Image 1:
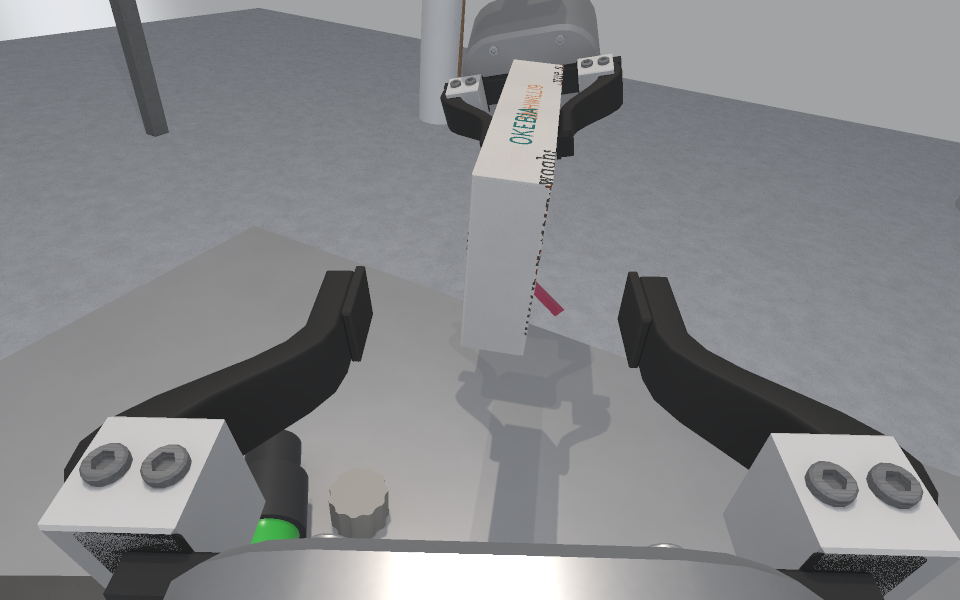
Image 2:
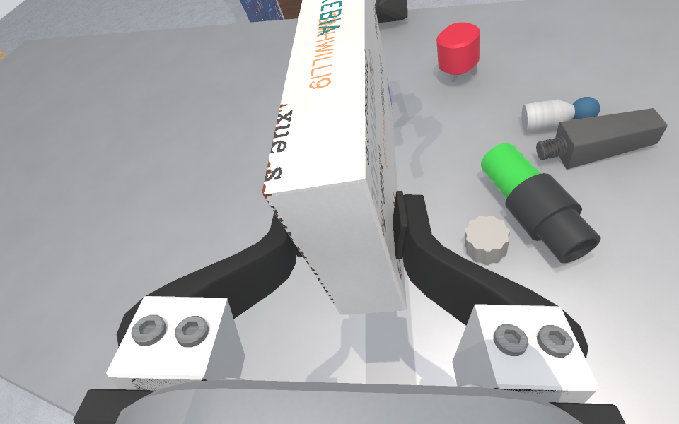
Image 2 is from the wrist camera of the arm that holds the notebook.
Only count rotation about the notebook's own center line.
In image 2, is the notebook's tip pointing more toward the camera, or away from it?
Away
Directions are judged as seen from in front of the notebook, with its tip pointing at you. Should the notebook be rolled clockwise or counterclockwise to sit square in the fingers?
Counterclockwise
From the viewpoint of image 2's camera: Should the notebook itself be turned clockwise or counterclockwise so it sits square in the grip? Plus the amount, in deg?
Clockwise, 15°
